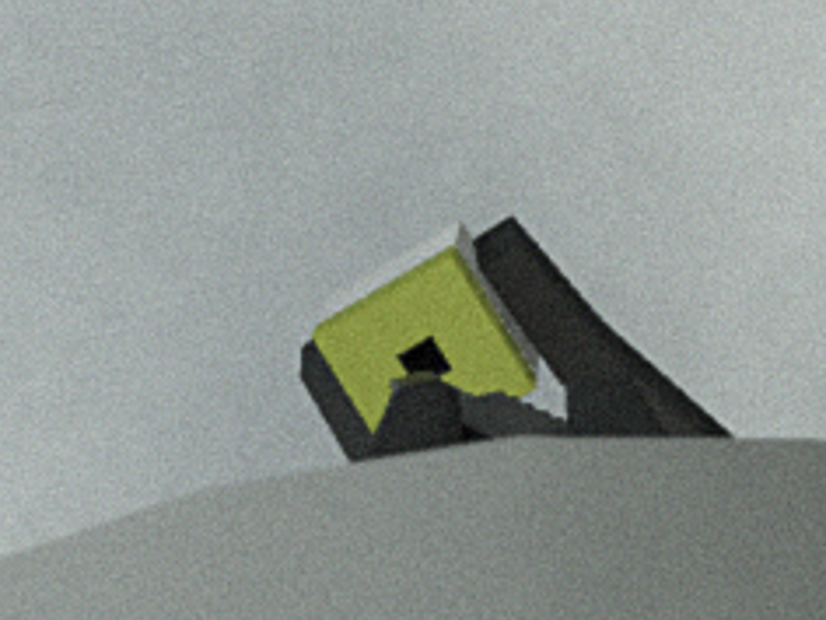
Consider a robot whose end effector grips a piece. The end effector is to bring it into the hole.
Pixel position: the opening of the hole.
(424,362)
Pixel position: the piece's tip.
(411,393)
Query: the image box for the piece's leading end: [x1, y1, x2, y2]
[388, 370, 434, 417]
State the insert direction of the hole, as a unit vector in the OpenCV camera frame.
[-0.09, -0.14, 0.99]
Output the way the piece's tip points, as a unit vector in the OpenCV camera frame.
[-0.33, -0.01, 0.94]
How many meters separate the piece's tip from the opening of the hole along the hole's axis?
Can't tell exactly when looking along the axis: roughly 0.0000 to 0.0240 m. A side view would settle it.
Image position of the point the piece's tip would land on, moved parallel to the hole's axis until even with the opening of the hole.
(423,353)
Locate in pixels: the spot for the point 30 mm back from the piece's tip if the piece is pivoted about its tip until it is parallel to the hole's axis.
(389,473)
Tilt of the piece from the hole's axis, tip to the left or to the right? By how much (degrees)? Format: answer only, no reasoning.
Left, 14°
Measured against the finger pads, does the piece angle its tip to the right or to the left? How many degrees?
Left, 12°
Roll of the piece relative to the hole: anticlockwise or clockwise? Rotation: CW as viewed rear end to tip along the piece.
Clockwise
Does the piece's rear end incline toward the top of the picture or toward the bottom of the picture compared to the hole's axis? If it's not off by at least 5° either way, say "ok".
Up
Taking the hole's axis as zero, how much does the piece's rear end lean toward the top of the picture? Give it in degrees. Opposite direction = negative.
7
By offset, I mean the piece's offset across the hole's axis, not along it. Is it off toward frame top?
Yes
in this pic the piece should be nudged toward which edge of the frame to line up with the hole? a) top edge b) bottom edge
b
